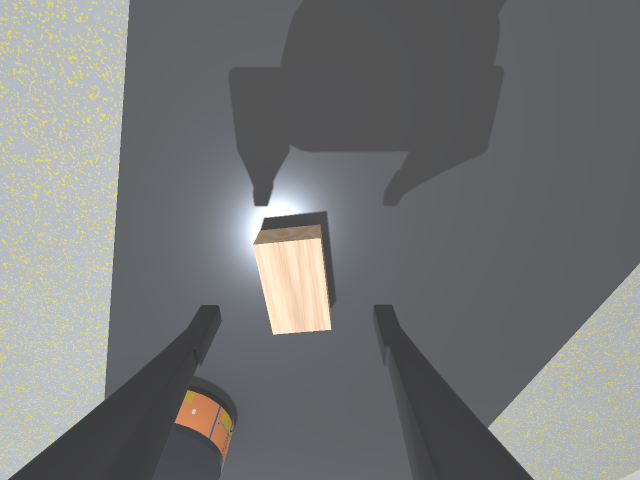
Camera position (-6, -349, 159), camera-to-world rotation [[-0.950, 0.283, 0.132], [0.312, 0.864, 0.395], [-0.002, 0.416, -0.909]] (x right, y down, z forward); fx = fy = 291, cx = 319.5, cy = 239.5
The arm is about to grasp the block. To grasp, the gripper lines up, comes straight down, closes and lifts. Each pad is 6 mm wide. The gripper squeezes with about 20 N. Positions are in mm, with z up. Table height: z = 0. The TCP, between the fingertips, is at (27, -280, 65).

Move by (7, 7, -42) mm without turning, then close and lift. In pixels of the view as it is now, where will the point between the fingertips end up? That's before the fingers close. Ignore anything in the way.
(295, 277)

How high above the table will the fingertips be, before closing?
23 mm

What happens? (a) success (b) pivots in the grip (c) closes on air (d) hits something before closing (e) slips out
c

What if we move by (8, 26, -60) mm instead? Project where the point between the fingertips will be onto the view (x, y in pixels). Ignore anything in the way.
(305, 286)

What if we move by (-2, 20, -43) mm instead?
(318, 290)

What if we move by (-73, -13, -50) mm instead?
(430, 194)

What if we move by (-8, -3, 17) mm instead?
(310, 332)
